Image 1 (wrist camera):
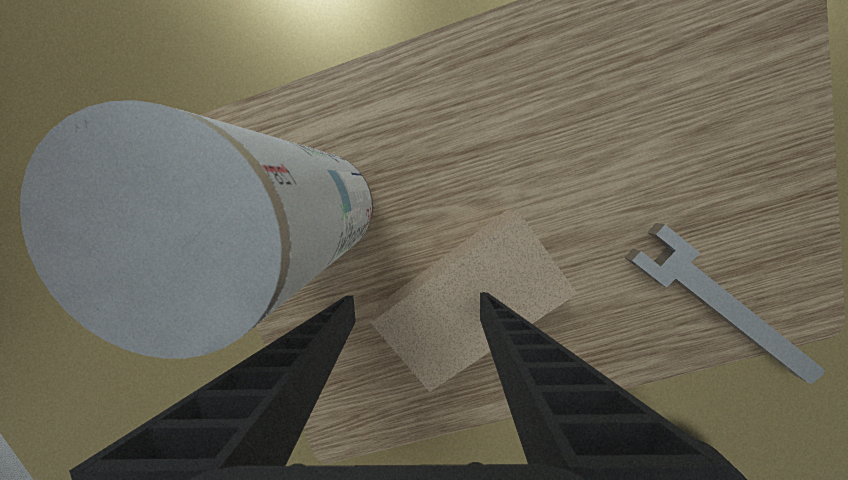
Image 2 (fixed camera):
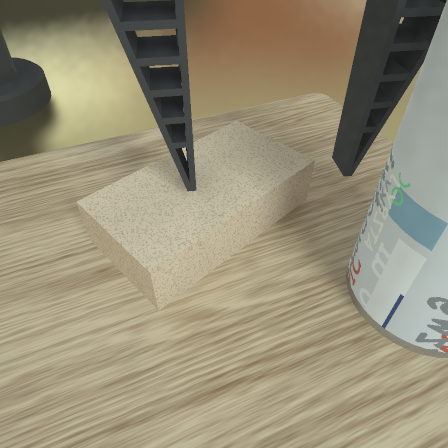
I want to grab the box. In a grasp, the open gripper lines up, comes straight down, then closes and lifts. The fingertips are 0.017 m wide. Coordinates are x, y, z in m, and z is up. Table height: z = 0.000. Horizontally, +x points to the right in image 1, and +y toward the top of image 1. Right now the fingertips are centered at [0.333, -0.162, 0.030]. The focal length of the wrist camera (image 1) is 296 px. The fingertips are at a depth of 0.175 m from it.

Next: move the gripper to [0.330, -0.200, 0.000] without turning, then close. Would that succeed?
No.

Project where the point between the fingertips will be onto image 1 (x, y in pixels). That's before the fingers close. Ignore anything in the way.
[414, 339]

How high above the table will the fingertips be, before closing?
0.000 m

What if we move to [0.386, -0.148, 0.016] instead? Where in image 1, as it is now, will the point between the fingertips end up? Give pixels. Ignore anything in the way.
[501, 278]

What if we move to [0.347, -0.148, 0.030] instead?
[439, 285]

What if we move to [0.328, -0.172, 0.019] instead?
[408, 315]

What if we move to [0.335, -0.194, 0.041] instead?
[418, 367]
